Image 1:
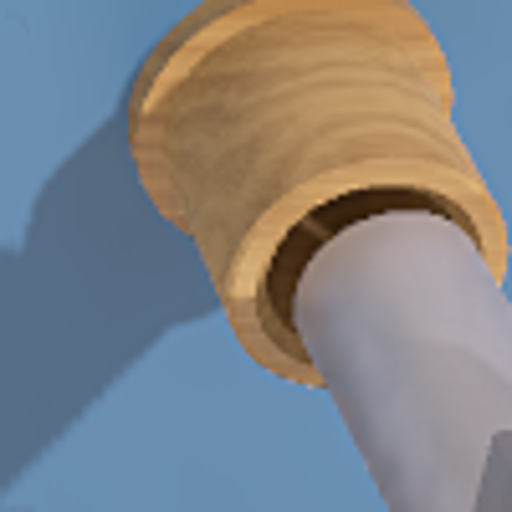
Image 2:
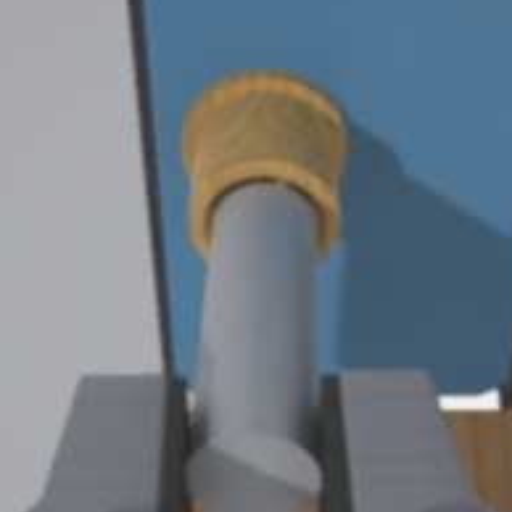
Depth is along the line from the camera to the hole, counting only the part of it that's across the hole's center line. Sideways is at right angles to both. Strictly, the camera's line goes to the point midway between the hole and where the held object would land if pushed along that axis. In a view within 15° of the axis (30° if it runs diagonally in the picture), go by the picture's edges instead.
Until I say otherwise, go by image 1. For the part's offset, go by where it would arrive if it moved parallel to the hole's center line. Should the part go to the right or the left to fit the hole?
It should go to the left.
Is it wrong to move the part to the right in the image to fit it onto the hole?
Yes
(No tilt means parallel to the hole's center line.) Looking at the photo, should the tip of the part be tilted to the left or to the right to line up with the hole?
To the right.
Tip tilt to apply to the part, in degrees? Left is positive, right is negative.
-2°
